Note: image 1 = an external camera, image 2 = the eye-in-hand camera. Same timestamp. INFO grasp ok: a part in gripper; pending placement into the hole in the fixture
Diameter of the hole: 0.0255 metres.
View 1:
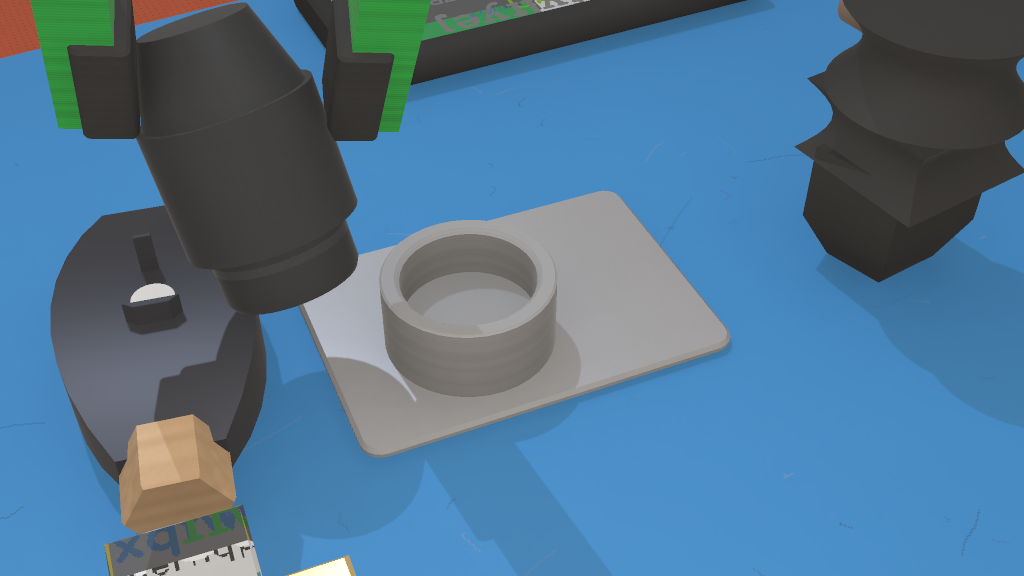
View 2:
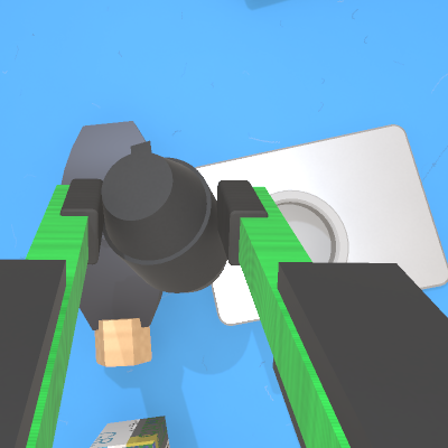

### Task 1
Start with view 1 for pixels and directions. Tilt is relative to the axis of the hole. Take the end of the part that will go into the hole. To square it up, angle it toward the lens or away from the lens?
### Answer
Away from the lens

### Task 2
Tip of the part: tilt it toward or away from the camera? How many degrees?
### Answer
Away, 20°

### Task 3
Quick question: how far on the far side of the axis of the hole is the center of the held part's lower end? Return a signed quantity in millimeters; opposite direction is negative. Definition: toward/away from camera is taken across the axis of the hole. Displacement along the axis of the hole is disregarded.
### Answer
-5

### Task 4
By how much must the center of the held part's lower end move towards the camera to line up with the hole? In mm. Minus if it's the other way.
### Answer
-5

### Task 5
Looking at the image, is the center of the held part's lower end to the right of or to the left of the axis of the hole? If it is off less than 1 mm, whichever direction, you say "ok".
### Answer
left

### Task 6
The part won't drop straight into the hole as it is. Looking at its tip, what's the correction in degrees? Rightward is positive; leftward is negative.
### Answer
-14°
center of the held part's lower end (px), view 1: (294, 282)
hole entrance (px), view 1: (468, 274)
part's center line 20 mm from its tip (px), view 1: (253, 177)
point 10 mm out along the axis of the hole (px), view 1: (466, 231)
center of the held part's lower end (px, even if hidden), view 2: (190, 254)
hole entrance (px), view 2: (293, 243)
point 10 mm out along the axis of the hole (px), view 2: (296, 243)
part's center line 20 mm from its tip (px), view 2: (170, 228)
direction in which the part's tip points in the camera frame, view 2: [0.34, 0.54, 0.77]
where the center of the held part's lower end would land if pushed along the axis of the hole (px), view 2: (191, 254)
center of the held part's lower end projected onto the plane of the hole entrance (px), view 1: (299, 309)
